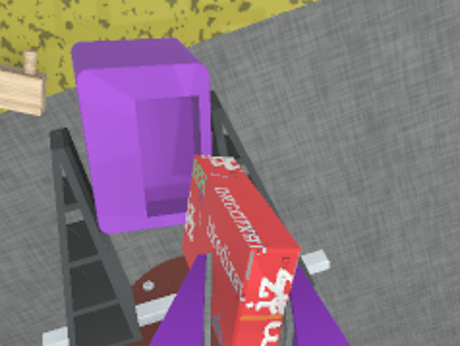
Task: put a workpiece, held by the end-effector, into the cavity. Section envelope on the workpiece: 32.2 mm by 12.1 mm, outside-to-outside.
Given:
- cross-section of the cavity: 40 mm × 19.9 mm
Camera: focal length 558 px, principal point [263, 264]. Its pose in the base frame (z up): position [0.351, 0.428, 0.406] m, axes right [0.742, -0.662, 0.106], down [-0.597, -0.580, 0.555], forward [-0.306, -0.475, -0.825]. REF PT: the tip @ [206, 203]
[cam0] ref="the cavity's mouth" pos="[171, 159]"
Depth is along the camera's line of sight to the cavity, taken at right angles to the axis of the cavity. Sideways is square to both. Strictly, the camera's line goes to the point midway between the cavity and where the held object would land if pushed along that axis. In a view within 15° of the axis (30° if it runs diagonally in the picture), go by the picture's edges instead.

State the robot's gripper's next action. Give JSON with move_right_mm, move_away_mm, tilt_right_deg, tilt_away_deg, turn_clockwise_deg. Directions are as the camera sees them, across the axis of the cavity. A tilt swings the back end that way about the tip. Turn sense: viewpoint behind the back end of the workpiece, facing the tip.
{"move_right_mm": -3.1, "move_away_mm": -11.6, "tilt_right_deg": 0, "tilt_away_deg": 0, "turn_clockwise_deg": -10}

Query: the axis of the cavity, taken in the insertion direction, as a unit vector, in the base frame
[-0.17, 0.12, -0.98]

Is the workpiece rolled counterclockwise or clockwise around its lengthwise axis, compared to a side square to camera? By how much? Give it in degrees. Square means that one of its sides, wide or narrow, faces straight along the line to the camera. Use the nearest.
34 degrees clockwise

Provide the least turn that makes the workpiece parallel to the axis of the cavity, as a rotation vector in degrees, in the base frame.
[0, 0, 0]

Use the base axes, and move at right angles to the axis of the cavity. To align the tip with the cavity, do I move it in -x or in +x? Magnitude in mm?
1.3 mm +x

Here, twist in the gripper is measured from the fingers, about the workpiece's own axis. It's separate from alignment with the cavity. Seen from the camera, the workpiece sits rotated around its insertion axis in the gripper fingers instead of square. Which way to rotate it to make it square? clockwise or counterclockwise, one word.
counterclockwise

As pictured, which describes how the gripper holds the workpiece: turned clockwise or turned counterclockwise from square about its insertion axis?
It's held turned clockwise from square.
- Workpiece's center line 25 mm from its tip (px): [226, 241]
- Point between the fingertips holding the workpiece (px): [245, 262]
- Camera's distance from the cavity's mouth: 18.8 cm
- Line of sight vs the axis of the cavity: 23 degrees
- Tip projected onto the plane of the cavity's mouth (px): [195, 183]
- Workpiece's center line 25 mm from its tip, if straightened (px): [226, 241]
